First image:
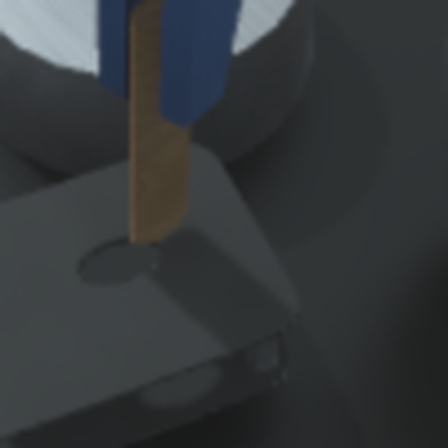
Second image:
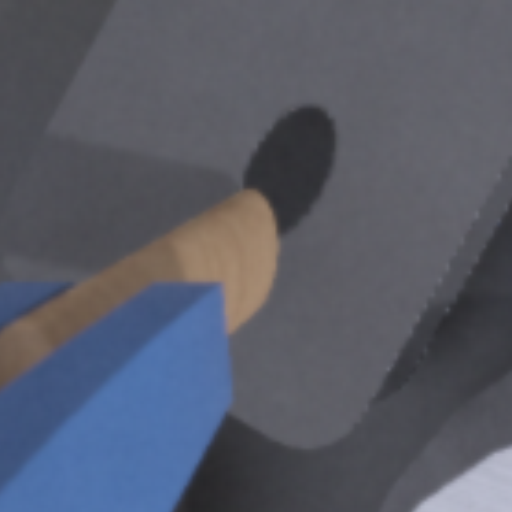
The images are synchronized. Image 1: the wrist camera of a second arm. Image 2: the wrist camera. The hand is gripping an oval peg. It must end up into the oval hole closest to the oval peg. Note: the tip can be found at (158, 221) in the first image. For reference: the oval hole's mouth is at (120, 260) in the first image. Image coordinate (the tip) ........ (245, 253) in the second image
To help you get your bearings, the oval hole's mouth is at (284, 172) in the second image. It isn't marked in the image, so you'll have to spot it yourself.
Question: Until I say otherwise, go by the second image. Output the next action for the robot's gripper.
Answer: Tilt the oval peg's back end 6.1° toward the top of the picture and 2.3° to the far side, pivoting on its tip. Roll it 23.0° clockwise, as seen from its back end. Move the oval peg 7.1 mm toward the top of the picture and 4.7 mm to the near side. Then slide it straight in.
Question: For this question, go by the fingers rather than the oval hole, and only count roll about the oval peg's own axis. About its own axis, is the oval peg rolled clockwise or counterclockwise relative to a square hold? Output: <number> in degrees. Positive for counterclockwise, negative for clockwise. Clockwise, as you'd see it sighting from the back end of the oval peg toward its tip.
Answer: -7.3
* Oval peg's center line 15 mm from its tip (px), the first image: (160, 163)
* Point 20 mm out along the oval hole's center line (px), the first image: (120, 195)
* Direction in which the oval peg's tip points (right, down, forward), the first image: [0.02, 0.73, 0.69]
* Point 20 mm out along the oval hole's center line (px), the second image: (207, 189)
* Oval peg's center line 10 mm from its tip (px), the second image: (213, 277)
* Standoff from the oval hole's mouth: 5.0 mm
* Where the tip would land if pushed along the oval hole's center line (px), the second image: (263, 247)
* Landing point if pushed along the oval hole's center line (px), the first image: (158, 237)
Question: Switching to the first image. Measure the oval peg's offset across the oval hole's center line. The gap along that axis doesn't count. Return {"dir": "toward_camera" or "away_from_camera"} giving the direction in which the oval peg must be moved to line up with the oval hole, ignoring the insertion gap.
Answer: {"dir": "toward_camera"}
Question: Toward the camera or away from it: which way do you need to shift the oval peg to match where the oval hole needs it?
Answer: Toward
